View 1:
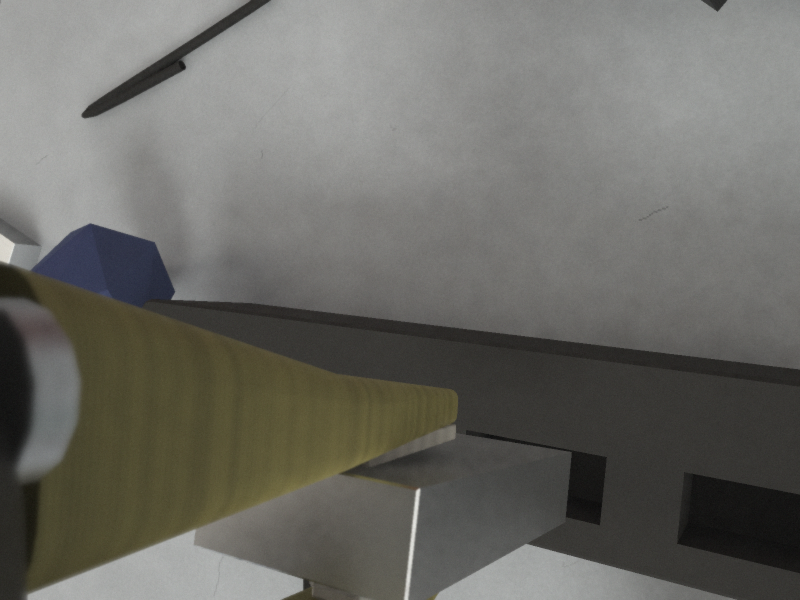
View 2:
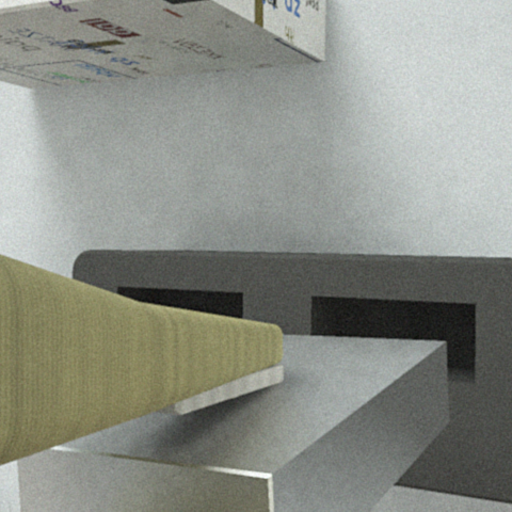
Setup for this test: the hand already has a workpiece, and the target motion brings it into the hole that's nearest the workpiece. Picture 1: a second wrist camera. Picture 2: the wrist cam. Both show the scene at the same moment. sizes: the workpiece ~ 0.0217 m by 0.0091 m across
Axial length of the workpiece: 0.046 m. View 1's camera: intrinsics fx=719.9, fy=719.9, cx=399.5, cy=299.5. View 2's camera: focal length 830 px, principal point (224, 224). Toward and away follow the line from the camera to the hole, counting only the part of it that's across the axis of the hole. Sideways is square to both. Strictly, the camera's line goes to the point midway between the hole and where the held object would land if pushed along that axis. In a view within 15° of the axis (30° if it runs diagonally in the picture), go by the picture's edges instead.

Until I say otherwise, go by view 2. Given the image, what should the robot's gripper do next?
Swing the workpiece's tail end 4.9° up in the image and 2.2° closer to the camera, pivoting on its tip. Shift the workpiece 3 mm up in the image. Then slide it straight in.
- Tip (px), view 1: (491, 472)
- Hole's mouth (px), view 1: (529, 475)
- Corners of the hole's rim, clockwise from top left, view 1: (466, 429), (606, 457), (599, 525), (460, 491)
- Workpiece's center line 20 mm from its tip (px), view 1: (430, 487)
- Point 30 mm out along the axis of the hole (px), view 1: (450, 520)
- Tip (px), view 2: (356, 375)
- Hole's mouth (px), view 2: (389, 337)
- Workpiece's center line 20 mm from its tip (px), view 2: (286, 420)
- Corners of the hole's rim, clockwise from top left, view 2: (311, 295), (476, 303), (475, 383), (310, 368)
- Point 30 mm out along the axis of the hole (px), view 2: (301, 363)
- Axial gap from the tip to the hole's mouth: 15 mm
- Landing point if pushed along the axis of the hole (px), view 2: (394, 360)
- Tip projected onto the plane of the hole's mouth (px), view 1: (527, 454)
